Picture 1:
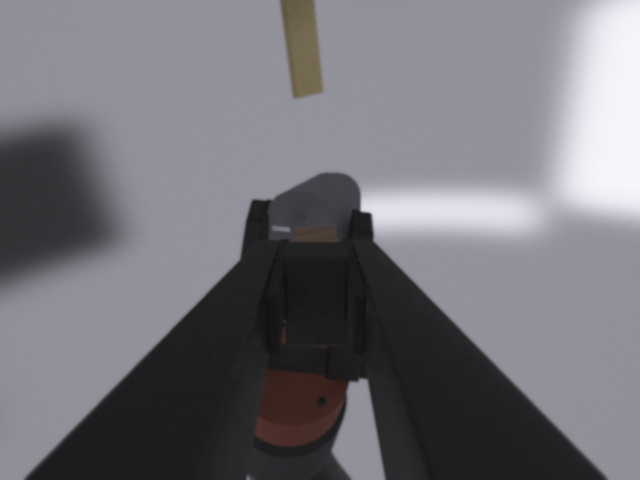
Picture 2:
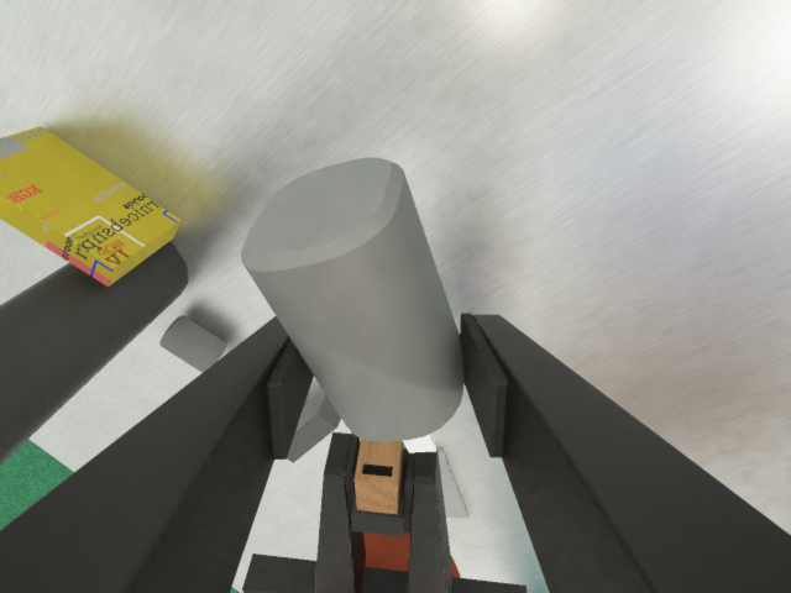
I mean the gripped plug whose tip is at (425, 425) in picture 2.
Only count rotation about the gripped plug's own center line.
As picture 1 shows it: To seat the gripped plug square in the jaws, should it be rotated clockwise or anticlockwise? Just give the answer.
Clockwise

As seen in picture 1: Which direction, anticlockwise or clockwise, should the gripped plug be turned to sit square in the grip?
Clockwise
